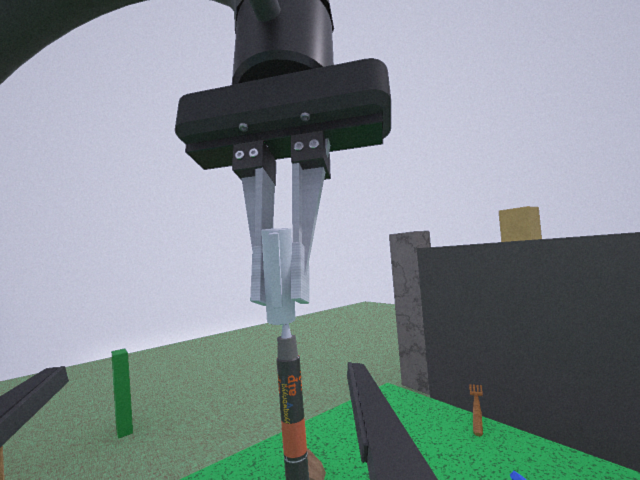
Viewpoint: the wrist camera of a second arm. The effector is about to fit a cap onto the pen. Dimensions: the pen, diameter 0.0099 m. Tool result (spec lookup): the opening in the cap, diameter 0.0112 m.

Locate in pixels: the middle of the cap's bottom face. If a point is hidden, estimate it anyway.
(281, 320)
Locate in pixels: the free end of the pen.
(285, 324)
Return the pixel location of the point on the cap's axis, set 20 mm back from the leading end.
(279, 280)
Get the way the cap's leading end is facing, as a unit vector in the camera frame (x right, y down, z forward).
[0.04, 0.99, 0.12]
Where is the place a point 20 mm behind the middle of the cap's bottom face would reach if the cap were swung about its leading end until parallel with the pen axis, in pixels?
(278, 279)
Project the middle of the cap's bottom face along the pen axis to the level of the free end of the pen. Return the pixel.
(281, 323)
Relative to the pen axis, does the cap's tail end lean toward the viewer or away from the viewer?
toward
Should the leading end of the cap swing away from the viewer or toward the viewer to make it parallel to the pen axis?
toward
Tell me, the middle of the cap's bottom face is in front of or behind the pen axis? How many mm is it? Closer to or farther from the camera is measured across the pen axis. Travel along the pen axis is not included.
Unclear from this view: probably between 4.0 mm in front and 6.0 mm behind. A closer look or another angle would help.
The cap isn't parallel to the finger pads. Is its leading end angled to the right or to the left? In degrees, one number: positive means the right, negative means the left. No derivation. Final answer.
-4
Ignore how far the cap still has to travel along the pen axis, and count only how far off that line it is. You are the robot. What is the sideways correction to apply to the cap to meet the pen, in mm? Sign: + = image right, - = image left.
+1.9 mm
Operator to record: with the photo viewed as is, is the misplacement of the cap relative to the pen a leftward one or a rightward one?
Leftward
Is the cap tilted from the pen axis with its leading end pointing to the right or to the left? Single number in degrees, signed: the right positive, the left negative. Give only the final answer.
-1
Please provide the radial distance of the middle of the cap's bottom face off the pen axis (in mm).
2.8
